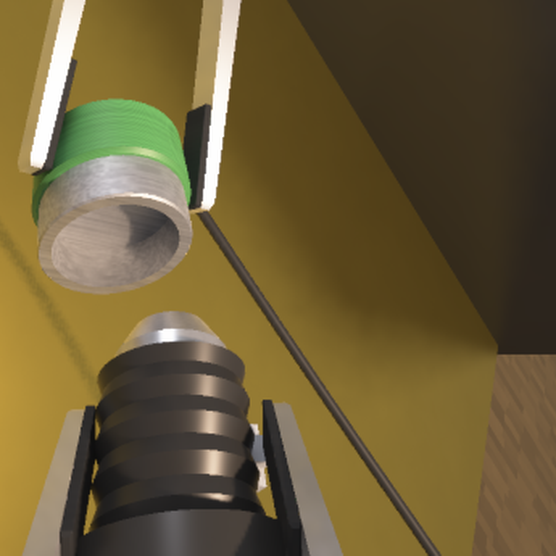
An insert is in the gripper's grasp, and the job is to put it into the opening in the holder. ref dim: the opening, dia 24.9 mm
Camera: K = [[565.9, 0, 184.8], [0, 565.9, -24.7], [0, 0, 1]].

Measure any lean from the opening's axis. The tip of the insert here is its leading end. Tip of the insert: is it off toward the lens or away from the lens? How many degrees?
Toward the lens, 2°
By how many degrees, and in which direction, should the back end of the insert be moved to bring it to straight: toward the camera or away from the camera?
2°, toward the camera
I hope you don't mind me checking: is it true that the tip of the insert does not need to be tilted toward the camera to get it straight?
Yes
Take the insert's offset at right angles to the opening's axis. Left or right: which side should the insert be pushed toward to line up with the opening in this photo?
left
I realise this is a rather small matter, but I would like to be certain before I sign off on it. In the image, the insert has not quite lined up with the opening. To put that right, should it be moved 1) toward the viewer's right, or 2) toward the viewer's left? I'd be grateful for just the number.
2
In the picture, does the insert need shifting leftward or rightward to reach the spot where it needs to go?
It needs shifting leftward.
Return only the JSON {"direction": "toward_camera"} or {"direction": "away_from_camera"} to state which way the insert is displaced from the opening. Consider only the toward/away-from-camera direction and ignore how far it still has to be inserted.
{"direction": "away_from_camera"}
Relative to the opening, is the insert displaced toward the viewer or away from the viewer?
Away from the viewer
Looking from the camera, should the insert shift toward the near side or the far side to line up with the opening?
Near side
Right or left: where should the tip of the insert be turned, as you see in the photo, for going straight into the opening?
left
